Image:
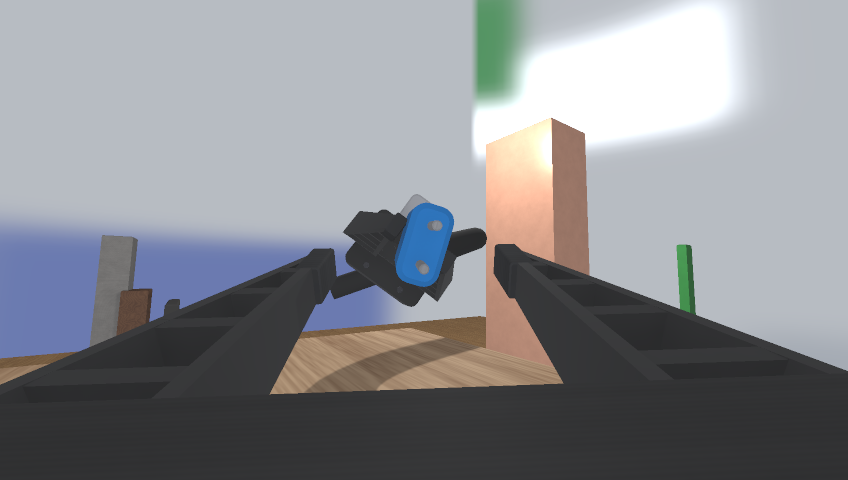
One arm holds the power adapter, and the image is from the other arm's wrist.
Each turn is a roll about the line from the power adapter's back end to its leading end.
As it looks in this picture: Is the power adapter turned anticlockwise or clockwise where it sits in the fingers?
anticlockwise
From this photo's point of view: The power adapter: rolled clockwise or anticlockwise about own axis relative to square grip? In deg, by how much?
20.2 degrees anticlockwise
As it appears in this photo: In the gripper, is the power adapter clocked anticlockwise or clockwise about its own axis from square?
anticlockwise
